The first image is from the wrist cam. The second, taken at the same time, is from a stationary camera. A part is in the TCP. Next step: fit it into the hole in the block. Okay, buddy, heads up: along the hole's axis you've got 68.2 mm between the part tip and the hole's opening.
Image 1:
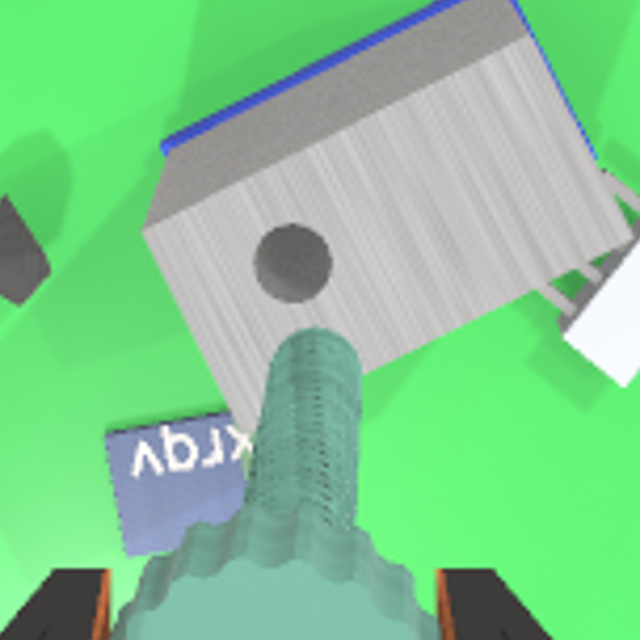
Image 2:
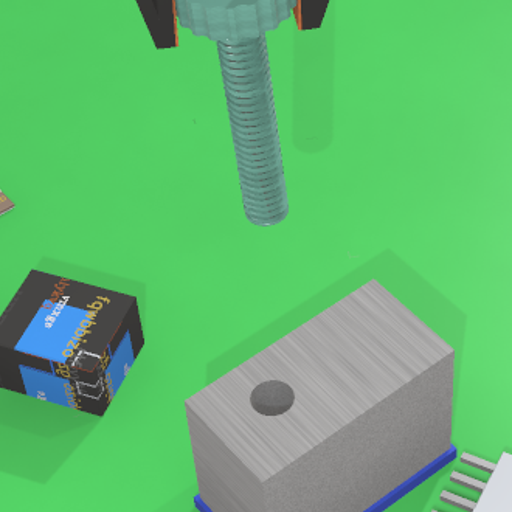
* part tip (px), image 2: (267, 211)
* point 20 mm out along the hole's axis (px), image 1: (290, 307)
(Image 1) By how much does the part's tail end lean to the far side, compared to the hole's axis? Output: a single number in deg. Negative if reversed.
-2
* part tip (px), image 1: (316, 373)
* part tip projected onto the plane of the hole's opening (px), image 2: (281, 370)
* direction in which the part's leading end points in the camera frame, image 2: [0.05, 0.69, 0.72]
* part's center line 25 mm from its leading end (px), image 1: (305, 457)
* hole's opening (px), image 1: (292, 263)
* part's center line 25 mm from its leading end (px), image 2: (256, 142)
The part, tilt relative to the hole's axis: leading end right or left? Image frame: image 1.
right
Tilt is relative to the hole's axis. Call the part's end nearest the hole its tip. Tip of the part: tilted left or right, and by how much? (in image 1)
Right by 2°
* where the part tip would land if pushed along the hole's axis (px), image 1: (319, 207)
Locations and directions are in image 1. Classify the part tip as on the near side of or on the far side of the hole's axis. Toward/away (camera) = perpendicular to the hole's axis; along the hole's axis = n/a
near side
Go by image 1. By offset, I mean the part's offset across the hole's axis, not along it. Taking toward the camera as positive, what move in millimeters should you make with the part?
-9.4 mm
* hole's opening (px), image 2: (272, 398)
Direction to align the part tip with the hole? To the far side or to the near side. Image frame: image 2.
near side
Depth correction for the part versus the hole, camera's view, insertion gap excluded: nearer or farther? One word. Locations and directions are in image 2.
nearer
